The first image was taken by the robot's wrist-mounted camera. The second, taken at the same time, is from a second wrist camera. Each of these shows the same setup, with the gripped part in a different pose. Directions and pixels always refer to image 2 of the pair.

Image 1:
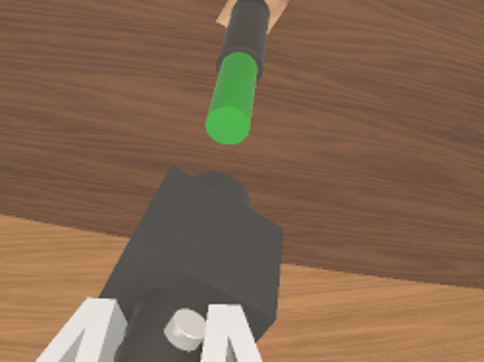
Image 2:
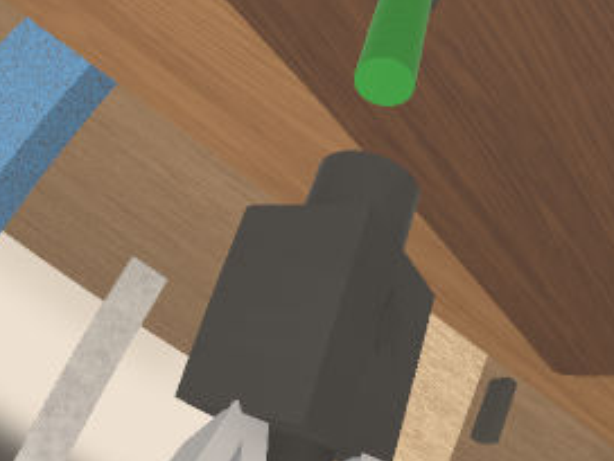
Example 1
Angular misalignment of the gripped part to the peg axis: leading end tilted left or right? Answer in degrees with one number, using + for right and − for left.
4

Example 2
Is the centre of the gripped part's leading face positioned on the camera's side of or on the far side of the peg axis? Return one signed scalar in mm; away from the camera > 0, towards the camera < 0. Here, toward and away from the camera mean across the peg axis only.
-2.5

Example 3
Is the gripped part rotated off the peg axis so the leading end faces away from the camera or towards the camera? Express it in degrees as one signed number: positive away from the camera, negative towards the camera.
-11

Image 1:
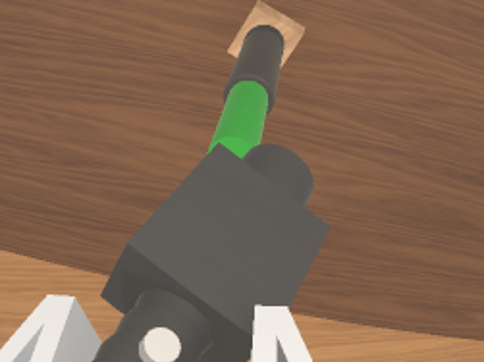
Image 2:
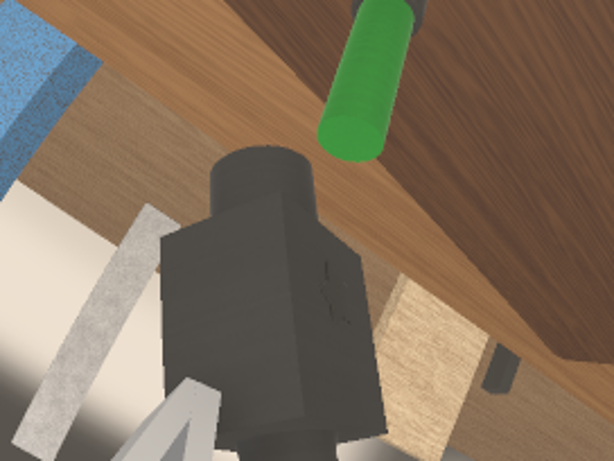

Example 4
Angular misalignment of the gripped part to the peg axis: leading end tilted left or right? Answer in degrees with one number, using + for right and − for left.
-20

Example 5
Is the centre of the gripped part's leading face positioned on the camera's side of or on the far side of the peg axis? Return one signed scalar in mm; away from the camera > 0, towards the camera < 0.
-0.6

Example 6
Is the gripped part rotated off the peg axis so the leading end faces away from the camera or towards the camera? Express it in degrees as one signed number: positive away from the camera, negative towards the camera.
-2

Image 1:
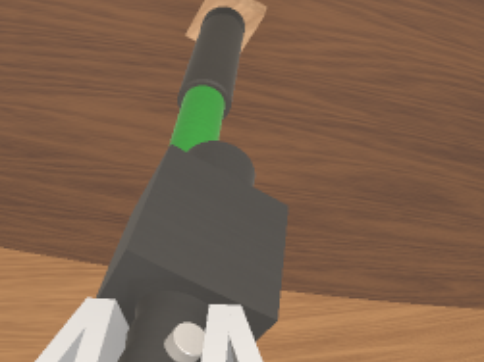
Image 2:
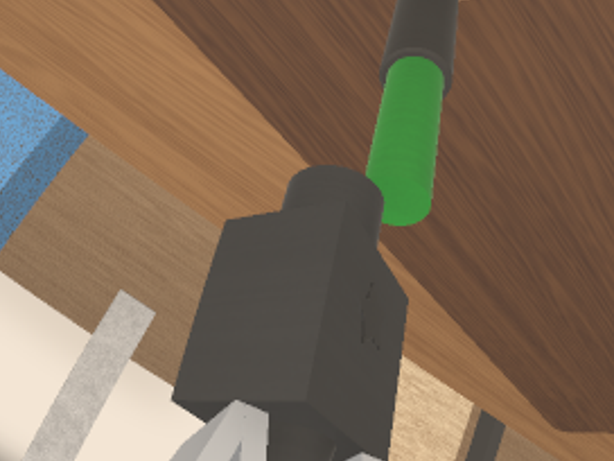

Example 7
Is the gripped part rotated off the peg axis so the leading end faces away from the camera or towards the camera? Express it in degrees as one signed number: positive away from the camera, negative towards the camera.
-5

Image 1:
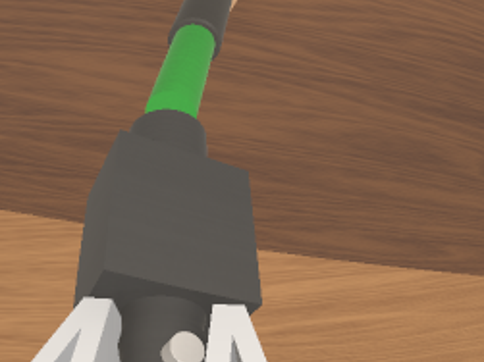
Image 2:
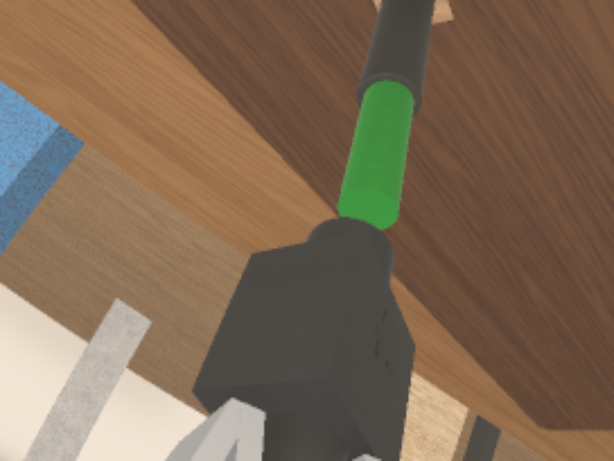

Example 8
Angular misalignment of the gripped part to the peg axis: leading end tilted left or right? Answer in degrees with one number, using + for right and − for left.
3

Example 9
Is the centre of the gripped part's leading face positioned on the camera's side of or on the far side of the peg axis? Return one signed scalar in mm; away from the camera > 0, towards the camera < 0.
0.3

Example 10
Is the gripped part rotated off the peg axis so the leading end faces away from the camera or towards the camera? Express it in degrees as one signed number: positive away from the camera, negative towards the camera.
10

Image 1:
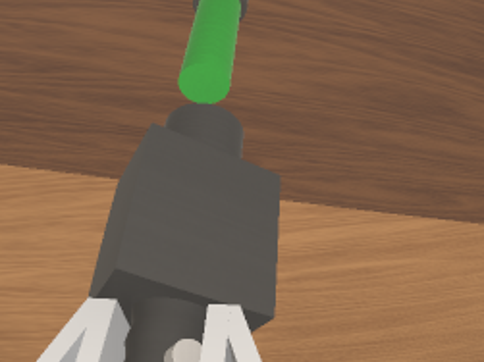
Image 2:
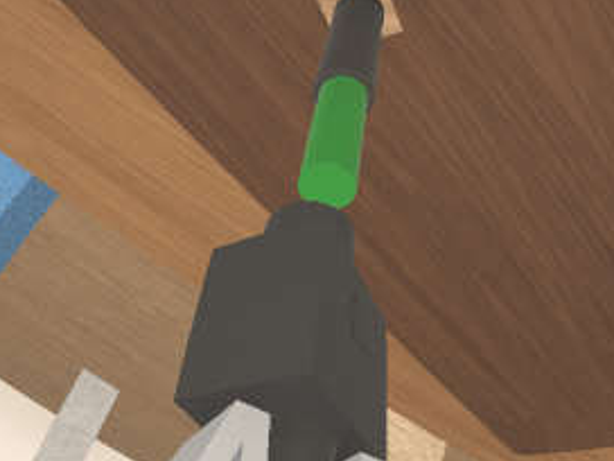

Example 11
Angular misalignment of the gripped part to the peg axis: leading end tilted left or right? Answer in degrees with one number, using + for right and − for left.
-2

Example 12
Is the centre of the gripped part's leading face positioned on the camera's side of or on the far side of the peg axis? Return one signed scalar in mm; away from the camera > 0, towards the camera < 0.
-0.9

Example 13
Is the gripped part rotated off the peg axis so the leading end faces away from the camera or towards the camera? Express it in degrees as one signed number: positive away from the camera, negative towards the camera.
2

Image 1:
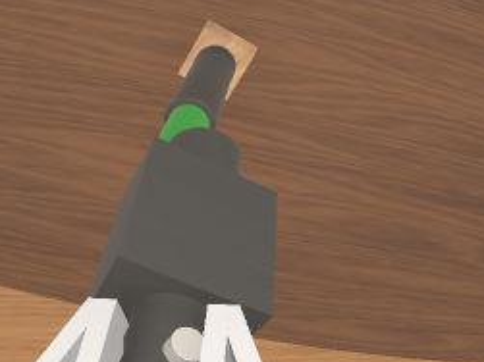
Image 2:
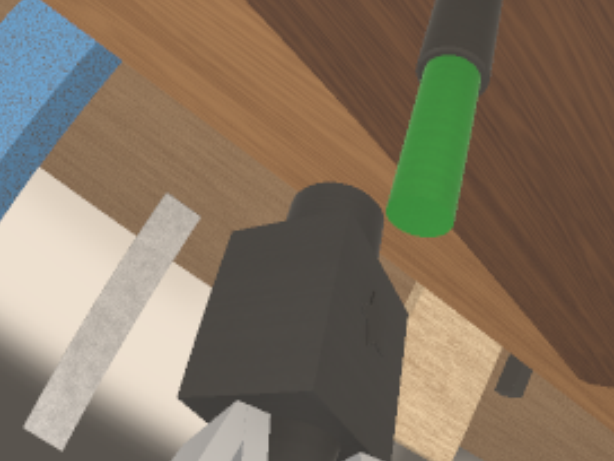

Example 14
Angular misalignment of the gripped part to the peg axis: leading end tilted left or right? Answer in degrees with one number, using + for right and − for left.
-4

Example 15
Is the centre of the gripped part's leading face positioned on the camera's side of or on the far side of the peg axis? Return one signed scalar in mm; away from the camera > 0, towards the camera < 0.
2.8

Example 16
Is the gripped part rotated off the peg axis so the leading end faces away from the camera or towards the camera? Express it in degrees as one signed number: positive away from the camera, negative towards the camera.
10
